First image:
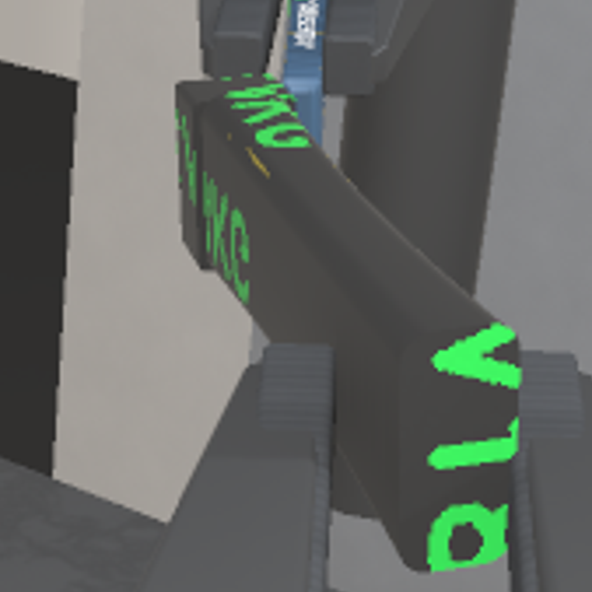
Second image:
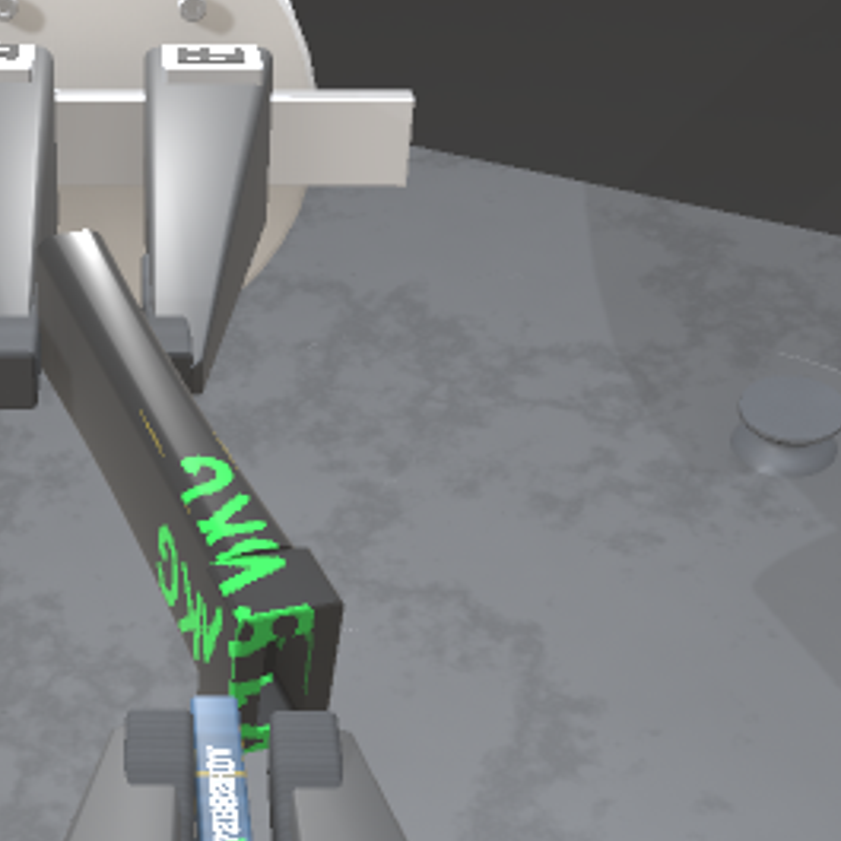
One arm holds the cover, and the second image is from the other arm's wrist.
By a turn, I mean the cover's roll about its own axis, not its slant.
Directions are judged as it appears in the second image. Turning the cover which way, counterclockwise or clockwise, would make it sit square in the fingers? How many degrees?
2° counterclockwise
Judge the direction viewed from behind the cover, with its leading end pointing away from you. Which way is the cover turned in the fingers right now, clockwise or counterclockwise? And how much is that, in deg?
2° counterclockwise
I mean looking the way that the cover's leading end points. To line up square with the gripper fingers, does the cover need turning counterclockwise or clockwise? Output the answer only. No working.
Clockwise
